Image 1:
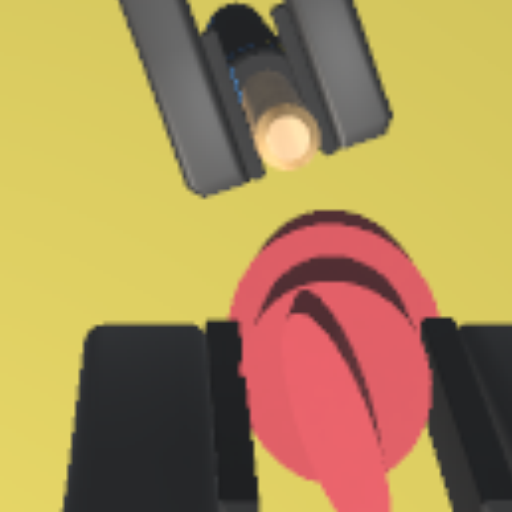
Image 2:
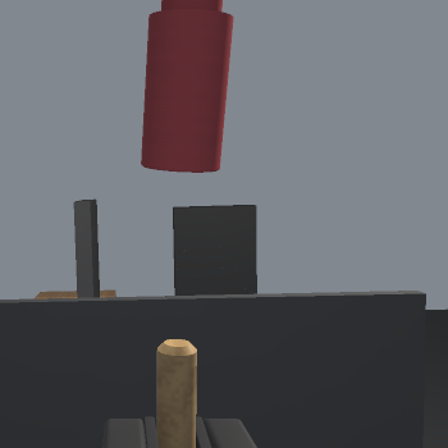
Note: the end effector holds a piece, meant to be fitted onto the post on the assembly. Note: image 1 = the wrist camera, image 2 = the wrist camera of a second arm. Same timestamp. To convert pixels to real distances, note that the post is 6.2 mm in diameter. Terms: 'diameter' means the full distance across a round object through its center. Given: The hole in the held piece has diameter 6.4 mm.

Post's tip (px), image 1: (288, 138)
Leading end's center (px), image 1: (333, 299)
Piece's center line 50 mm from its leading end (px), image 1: (335, 405)
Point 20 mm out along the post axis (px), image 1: (304, 171)
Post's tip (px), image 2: (177, 342)
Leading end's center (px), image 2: (179, 167)
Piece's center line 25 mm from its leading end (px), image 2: (191, 7)
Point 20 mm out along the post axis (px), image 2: (178, 213)
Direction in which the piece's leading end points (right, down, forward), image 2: [-0.04, 0.97, 0.23]
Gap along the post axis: 27.4 mm
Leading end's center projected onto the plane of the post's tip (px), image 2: (178, 327)
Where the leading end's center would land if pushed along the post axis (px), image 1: (305, 230)
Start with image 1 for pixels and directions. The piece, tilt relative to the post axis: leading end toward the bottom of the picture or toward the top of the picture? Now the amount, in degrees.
Down, 7.6°
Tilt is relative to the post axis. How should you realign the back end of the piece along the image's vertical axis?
Tilt it down
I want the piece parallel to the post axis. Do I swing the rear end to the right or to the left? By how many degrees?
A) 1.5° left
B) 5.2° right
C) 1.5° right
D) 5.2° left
B
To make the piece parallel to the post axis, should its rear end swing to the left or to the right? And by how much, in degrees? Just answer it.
Right, 5.2°
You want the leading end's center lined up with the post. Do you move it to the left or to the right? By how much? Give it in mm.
Left, 1.6 mm
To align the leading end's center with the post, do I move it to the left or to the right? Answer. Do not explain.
Left
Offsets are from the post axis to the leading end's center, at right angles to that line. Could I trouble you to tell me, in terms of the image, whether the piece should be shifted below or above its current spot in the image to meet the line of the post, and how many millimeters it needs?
Above, 8.4 mm
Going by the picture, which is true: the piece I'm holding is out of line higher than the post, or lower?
lower
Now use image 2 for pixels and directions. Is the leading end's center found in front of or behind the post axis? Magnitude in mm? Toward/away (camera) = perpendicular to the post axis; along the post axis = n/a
Behind, 8.5 mm
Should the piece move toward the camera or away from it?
toward
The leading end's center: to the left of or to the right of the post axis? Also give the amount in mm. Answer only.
Right, 0.2 mm
